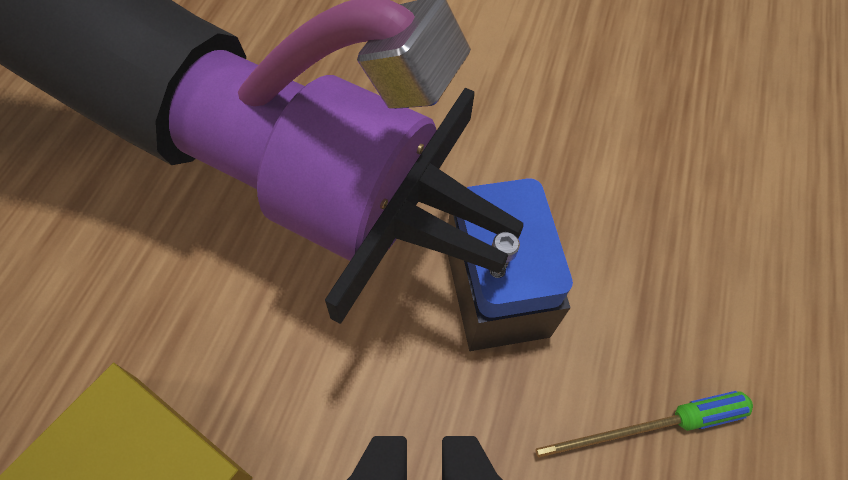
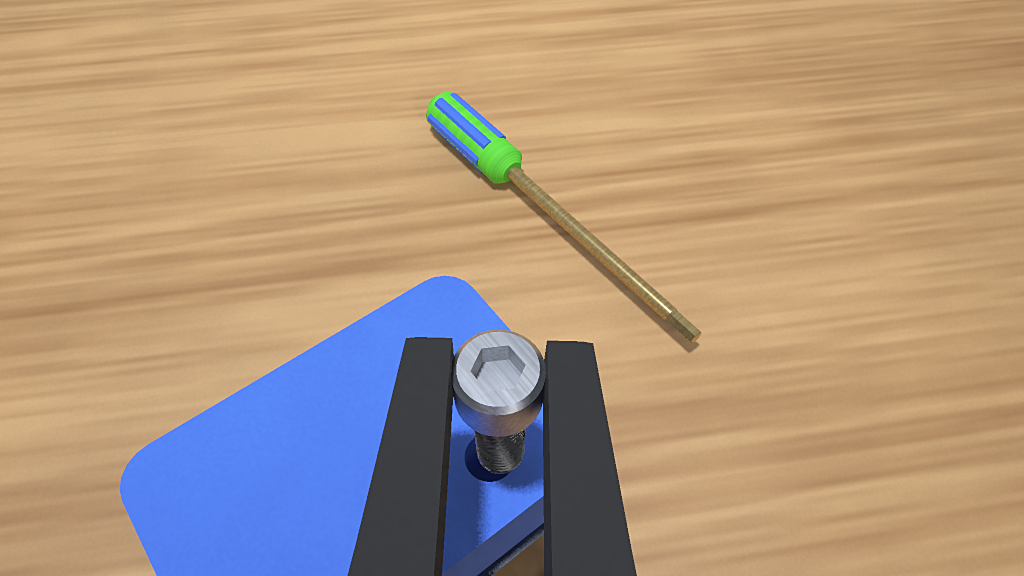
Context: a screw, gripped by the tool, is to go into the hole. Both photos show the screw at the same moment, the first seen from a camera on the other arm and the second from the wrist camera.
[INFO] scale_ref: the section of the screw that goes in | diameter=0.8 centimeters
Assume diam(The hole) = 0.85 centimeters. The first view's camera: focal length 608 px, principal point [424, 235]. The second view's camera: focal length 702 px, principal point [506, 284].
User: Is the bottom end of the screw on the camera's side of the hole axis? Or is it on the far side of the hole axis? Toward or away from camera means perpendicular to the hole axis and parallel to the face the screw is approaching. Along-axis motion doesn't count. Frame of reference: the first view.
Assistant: camera's side
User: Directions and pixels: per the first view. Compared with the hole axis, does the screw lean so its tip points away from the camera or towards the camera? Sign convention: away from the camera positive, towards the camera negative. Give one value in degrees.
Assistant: -1.4
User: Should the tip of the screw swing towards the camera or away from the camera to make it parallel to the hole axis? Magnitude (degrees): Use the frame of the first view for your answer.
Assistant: 1.4° away
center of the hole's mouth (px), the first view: [497, 270]
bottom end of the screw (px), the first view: [497, 271]
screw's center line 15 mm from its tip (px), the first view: [501, 257]
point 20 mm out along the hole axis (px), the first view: [503, 252]
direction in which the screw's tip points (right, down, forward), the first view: [-0.04, 0.49, 0.87]
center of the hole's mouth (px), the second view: [489, 456]
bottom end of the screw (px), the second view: [500, 451]
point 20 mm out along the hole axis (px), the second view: [489, 407]
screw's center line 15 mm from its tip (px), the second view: [499, 414]
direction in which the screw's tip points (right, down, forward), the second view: [0.00, 0.56, 0.83]
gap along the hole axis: 3 mm
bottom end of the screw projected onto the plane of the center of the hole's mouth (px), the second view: [500, 457]
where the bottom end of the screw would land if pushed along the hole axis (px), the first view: [496, 273]
